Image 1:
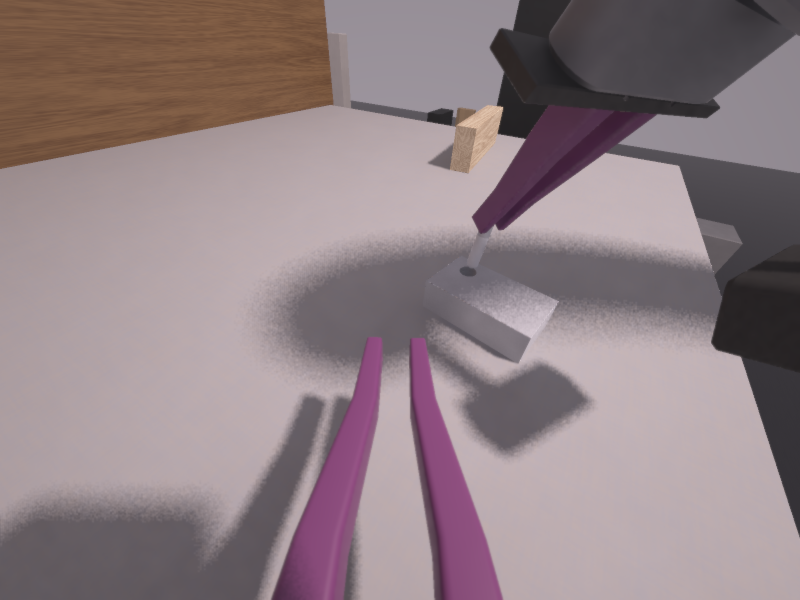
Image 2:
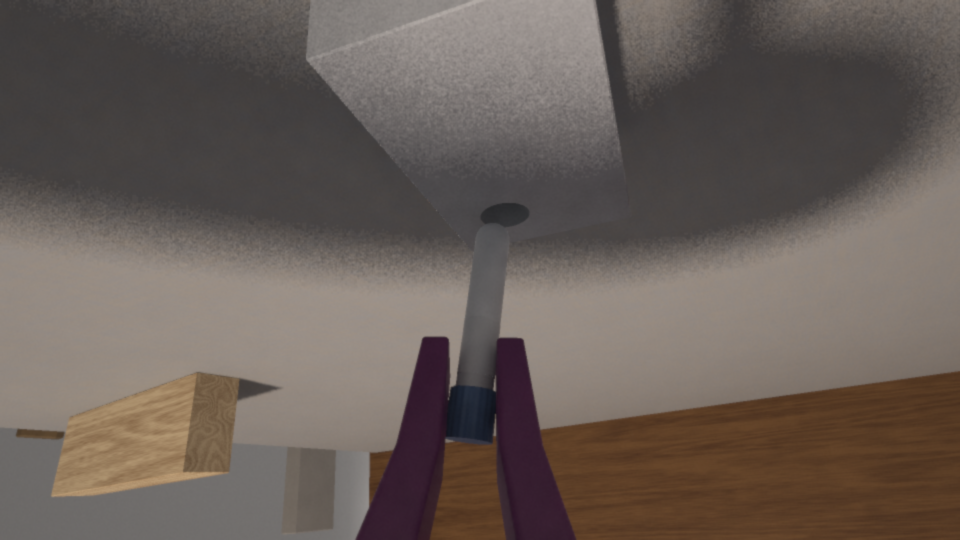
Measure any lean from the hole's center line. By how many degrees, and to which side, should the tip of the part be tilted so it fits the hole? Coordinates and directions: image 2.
11° to the left
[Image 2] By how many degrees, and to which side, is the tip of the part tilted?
11° to the right
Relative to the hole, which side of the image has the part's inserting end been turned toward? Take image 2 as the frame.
Right
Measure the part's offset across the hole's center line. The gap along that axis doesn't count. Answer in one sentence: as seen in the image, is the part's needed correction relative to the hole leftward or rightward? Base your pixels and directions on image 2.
Its needed correction is rightward.
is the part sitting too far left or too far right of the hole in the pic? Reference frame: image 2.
too far left
